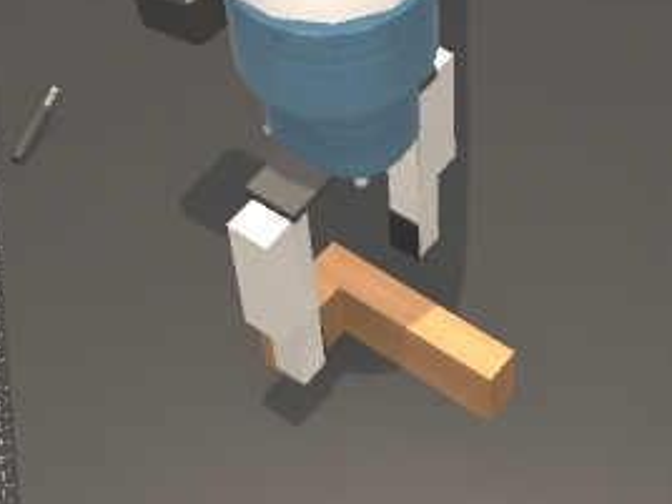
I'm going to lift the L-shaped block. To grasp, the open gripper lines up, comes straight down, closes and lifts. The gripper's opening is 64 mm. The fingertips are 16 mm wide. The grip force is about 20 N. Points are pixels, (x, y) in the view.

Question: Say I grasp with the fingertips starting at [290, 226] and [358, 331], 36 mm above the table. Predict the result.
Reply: A finger catches its edge, and pushes it aside.
